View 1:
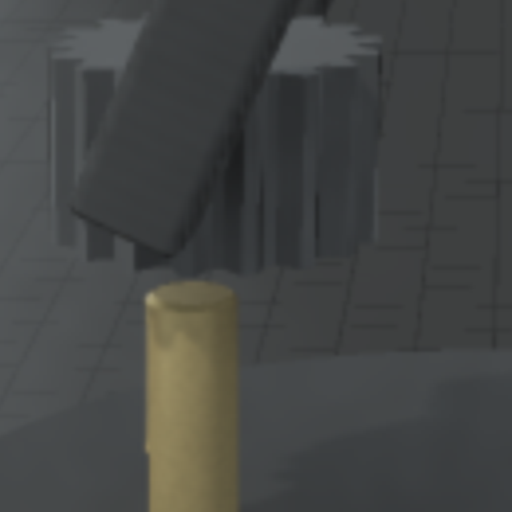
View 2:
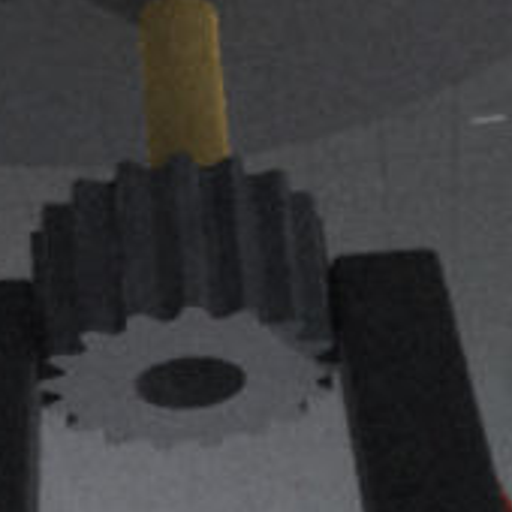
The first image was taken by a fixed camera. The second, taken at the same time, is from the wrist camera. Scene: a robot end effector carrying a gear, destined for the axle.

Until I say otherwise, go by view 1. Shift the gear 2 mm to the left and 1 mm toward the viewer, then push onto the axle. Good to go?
Yes. It's already straight, so go ahead.
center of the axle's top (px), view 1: [192, 292]
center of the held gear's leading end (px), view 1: [212, 230]
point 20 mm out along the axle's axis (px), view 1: [190, 30]
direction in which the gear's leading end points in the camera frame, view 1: [0.01, 0.90, 0.43]
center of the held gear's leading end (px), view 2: [177, 236]
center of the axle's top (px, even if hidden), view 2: [191, 198]
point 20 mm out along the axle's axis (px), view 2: [208, 404]
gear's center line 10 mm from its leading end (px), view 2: [186, 338]
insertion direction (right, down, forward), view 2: [-0.09, -0.89, 0.44]
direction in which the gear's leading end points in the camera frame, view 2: [-0.10, -0.88, 0.46]
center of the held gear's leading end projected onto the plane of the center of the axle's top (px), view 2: [174, 191]
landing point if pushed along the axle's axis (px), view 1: [213, 288]
